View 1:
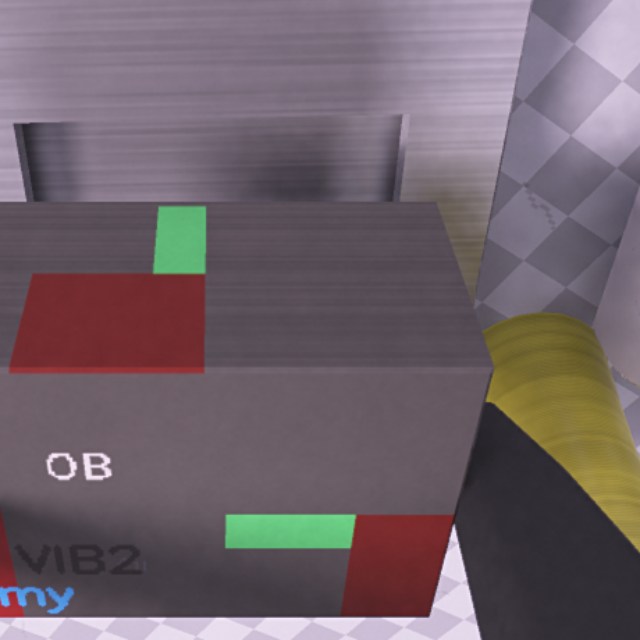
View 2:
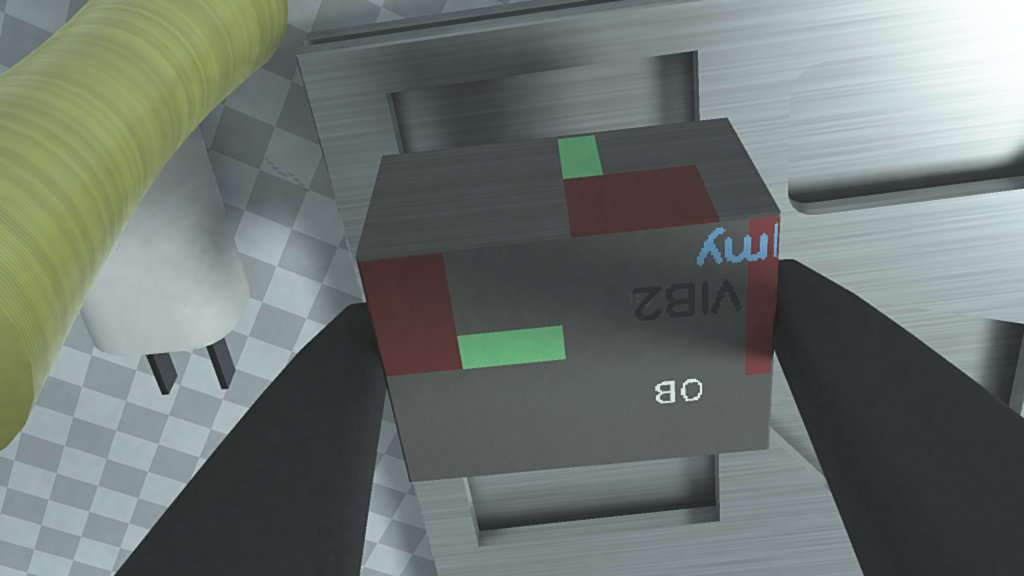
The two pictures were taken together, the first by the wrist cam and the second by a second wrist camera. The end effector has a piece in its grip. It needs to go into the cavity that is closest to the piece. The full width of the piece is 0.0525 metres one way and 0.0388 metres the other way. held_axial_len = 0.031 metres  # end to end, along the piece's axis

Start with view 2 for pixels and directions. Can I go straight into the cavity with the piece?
No. Move the piece 1.3 mm to the near side. Then push it straight in.
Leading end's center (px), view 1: [211, 331]
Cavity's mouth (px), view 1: [214, 246]
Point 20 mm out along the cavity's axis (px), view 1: [214, 326]
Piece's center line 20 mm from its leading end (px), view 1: [211, 437]
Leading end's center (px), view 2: [563, 246]
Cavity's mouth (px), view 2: [553, 177]
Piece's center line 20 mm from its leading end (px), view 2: [571, 314]
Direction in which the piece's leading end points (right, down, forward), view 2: [-0.01, -0.53, 0.85]
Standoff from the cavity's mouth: 23.0 mm
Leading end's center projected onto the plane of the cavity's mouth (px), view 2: [556, 183]
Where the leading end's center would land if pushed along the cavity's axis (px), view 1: [211, 239]
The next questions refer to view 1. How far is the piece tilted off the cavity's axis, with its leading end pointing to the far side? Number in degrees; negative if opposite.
-0.6
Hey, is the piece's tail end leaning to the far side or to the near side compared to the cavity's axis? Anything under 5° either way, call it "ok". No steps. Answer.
ok
